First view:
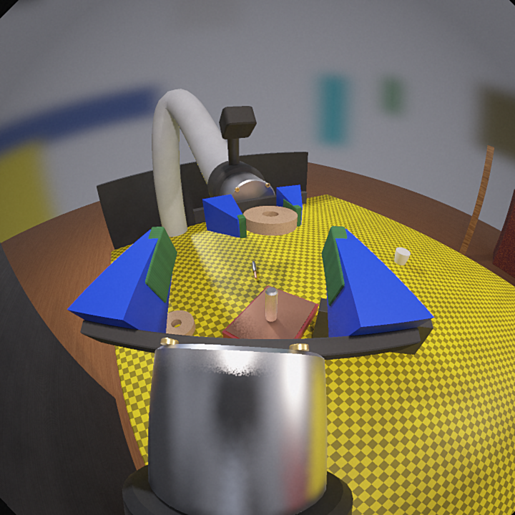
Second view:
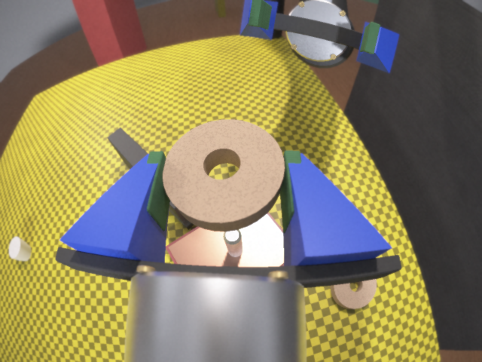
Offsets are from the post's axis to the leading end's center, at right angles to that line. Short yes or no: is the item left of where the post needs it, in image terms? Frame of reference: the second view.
No
